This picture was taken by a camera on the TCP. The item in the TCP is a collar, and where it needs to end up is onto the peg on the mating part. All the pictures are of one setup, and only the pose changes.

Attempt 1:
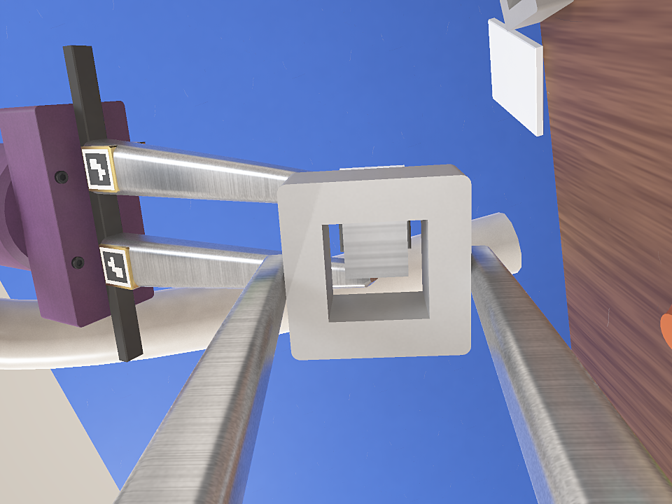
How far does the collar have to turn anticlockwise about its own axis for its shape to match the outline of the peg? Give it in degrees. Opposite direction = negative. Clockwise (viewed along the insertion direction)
0
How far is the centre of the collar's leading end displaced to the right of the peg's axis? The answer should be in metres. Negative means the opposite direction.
0.0000
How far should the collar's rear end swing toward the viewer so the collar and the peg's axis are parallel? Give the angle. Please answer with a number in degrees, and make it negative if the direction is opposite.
0
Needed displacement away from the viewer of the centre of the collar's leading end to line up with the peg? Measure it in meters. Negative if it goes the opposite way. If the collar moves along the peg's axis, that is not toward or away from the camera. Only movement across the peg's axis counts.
0.0000
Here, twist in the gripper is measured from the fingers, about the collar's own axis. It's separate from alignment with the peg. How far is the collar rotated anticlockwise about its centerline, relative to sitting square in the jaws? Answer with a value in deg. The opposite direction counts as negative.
0

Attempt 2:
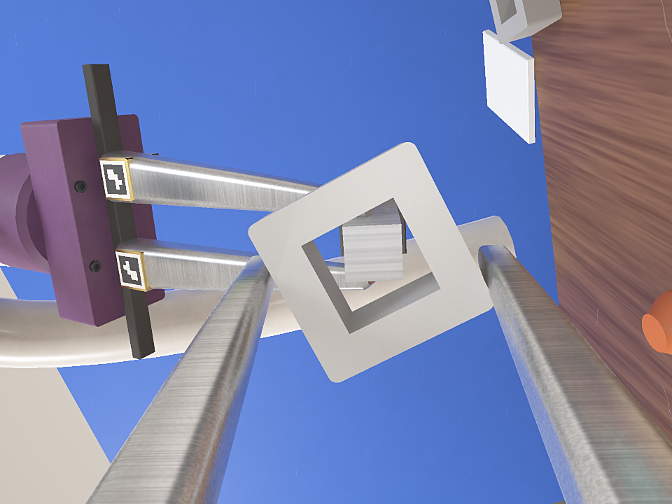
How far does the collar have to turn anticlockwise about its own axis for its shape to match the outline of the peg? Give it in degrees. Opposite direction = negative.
-25
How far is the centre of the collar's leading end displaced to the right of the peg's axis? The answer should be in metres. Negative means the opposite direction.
-0.0006
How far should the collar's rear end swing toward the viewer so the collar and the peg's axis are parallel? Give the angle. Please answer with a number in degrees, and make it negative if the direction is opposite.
-6
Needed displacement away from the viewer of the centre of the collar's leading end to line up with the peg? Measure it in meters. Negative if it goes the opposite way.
0.0053
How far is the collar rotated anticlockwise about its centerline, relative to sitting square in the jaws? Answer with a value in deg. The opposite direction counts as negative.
25

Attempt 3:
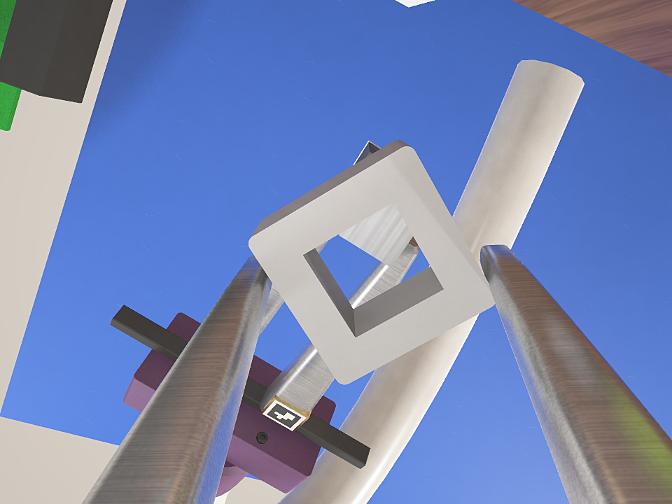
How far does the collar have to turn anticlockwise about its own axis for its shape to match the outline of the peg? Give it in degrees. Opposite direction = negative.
27
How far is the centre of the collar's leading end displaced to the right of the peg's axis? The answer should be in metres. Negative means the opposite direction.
-0.0034
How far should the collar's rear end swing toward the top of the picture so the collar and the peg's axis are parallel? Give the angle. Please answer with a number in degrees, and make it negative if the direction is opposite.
-1
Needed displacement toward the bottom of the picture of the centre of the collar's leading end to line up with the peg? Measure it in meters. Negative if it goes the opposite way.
-0.0054
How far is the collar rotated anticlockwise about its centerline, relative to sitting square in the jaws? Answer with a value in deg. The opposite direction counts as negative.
27

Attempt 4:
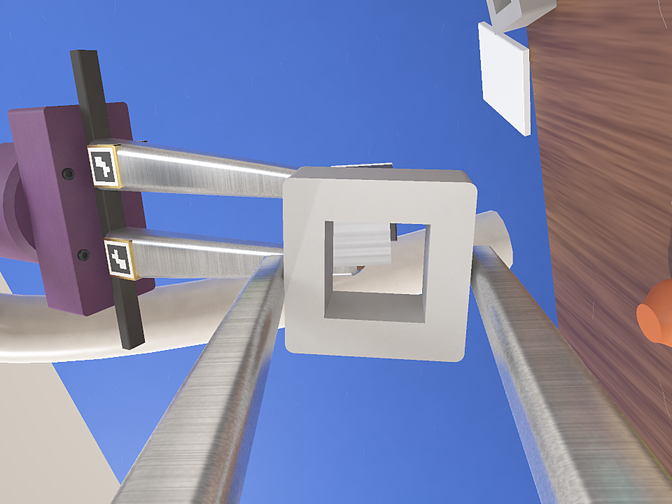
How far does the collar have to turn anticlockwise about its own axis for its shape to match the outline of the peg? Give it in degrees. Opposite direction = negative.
4
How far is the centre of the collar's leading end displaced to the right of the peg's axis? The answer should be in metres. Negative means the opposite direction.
0.0050
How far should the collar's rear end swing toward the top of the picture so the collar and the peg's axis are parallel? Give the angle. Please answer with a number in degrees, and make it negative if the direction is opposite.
0
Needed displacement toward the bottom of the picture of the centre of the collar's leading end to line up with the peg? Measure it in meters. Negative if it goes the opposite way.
0.0008
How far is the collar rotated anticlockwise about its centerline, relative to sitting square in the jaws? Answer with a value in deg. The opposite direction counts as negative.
-4

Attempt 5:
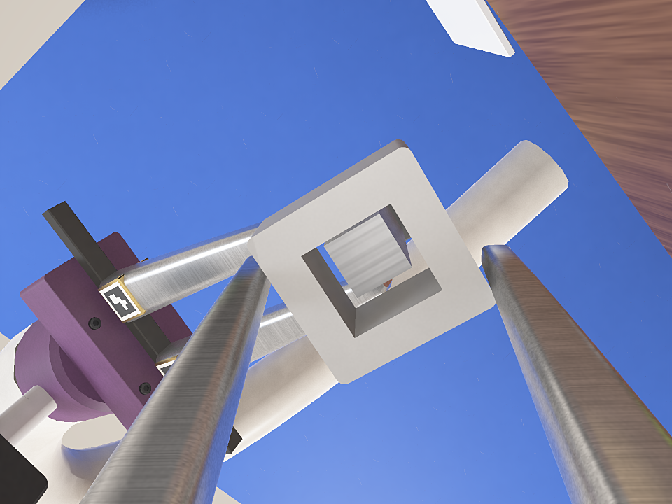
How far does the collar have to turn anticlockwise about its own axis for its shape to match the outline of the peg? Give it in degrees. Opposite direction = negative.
0
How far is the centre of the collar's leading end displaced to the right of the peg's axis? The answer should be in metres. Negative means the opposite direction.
0.0009
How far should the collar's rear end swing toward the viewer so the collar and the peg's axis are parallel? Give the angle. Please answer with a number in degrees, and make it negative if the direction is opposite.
0
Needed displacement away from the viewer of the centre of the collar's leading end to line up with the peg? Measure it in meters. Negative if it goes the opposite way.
0.0020
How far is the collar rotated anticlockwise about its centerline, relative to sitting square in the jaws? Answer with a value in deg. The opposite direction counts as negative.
28

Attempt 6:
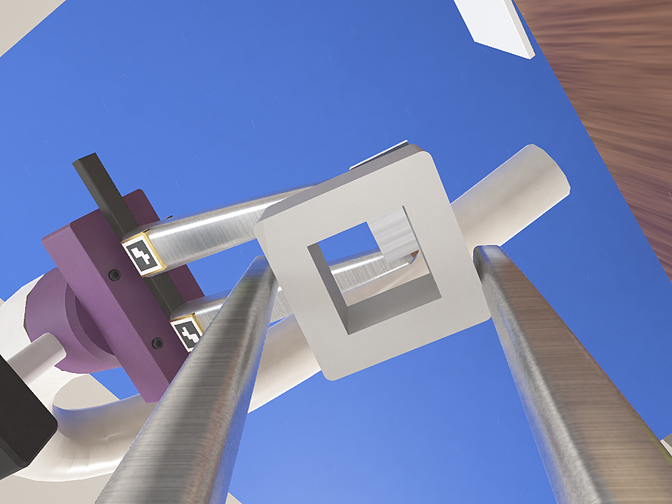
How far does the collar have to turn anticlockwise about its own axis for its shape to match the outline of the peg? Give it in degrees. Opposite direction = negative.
3
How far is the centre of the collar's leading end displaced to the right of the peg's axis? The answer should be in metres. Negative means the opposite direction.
-0.0089
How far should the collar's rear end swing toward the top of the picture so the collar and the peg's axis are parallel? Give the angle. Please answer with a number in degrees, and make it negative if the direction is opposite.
-1
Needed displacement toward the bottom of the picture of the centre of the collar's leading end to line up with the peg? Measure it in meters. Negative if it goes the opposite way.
-0.0047
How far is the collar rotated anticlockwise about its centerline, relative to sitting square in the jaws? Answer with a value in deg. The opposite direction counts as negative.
20

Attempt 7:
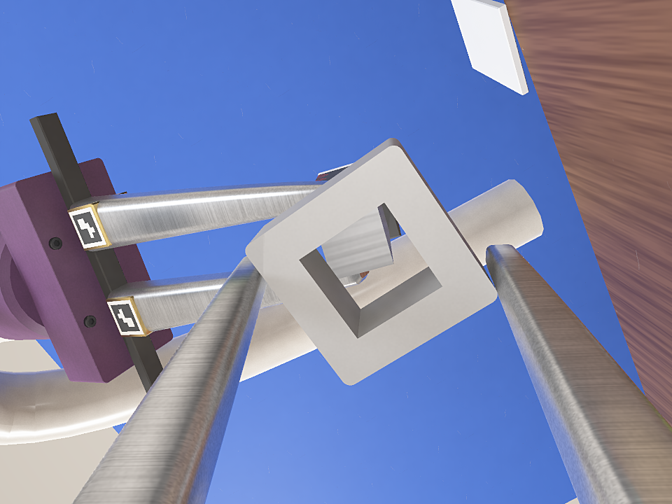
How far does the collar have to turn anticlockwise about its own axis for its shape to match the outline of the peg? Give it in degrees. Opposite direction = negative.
-19
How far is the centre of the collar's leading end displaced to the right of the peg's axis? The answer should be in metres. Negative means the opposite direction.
0.0050
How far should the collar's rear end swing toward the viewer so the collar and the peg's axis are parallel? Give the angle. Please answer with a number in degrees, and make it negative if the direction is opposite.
0
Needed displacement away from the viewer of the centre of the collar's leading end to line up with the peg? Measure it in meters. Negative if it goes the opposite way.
-0.0016
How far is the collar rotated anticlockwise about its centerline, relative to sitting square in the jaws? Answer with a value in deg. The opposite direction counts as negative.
32

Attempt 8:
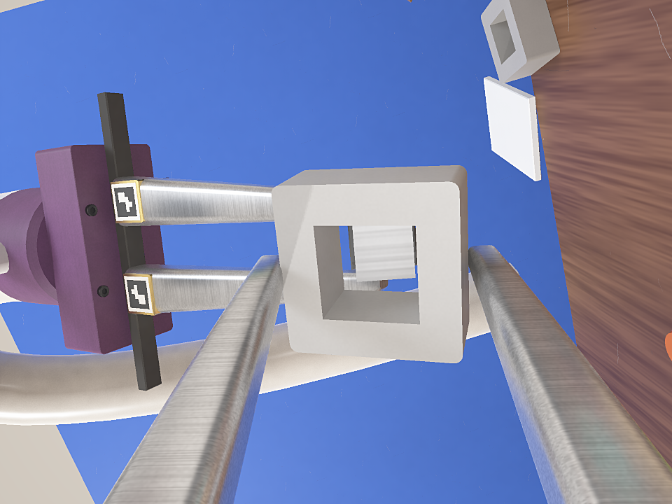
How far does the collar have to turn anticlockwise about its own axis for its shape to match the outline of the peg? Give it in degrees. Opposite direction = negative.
2
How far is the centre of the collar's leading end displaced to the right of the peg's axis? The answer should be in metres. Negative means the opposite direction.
-0.0002
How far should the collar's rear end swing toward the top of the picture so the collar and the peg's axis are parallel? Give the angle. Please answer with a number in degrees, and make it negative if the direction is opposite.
11
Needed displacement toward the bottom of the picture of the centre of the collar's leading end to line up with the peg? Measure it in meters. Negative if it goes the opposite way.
0.0029
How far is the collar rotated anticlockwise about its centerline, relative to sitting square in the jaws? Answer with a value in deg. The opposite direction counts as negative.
1
